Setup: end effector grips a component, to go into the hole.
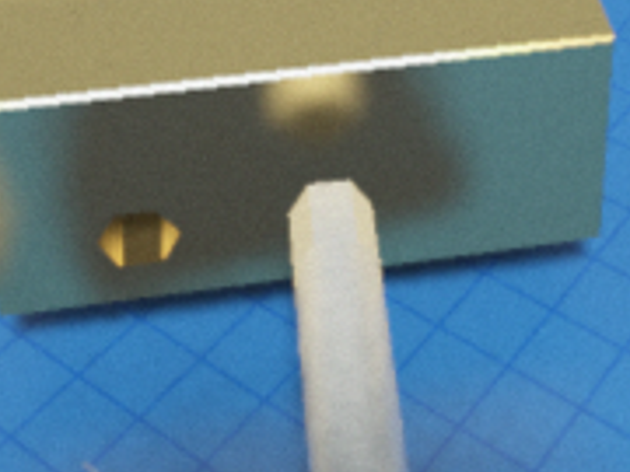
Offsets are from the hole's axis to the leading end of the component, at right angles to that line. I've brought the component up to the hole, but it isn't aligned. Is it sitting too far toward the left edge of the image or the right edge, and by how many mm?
The right edge, 23 mm

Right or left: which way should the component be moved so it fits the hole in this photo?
left

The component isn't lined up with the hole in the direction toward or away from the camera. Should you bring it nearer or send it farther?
Farther

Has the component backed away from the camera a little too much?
No

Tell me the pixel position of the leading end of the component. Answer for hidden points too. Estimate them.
[330, 205]

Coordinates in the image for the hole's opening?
[138, 238]

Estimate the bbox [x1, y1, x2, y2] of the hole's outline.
[99, 211, 177, 265]

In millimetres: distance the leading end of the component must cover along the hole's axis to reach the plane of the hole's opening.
7 mm

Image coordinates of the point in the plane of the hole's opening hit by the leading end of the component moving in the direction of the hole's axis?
[323, 161]

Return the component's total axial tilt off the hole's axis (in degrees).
1.3
